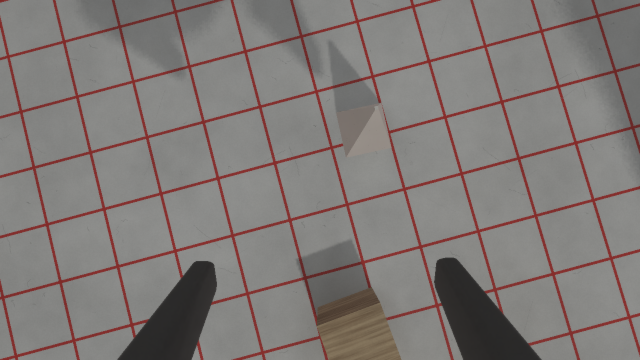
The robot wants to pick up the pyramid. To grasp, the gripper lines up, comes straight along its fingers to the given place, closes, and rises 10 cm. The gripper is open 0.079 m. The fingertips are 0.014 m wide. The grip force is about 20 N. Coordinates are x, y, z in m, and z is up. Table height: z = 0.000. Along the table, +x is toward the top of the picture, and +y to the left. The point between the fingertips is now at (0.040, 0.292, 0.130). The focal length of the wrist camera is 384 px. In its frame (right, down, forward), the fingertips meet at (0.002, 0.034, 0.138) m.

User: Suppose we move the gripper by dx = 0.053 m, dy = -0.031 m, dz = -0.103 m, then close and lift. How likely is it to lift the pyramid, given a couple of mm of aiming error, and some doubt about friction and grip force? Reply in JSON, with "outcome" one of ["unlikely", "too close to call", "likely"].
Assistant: {"outcome": "unlikely"}

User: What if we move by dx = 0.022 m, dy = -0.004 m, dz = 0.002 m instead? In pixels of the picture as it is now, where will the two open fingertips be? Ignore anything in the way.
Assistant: (226, 212) and (448, 209)

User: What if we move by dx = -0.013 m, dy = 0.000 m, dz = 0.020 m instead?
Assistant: (197, 329) and (454, 326)

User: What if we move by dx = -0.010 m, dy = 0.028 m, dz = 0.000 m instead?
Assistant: (137, 301) and (357, 299)

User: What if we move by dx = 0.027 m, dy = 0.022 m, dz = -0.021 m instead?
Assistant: (179, 199) and (367, 197)
